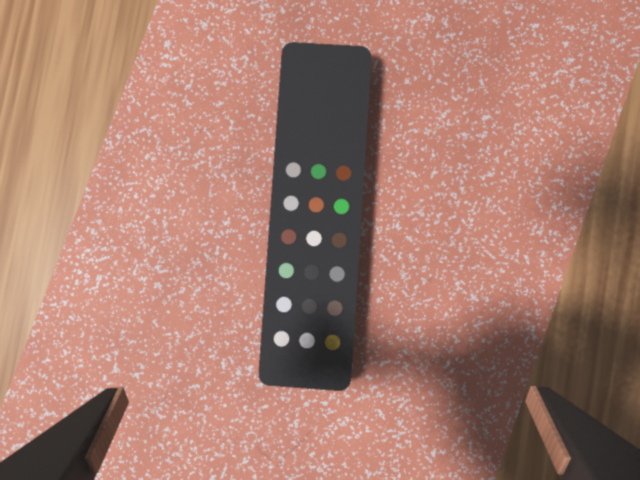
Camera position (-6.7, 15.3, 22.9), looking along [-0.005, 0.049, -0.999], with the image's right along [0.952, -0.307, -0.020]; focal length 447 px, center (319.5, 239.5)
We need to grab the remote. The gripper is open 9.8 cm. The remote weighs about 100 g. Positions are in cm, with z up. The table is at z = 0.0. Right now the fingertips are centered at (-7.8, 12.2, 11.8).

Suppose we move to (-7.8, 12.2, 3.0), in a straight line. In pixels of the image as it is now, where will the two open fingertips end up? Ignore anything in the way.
(216, 334) and (438, 333)

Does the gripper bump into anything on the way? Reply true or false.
false

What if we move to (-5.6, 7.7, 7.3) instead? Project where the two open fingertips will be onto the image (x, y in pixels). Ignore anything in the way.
(285, 463) and (575, 463)

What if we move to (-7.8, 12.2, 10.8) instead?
(144, 384) and (511, 383)

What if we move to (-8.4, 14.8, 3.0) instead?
(185, 282) and (406, 280)

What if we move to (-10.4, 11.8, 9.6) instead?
(81, 412) and (413, 411)

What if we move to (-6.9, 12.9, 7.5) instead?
(204, 329) and (491, 328)

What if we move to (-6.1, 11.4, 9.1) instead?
(228, 373) and (551, 372)
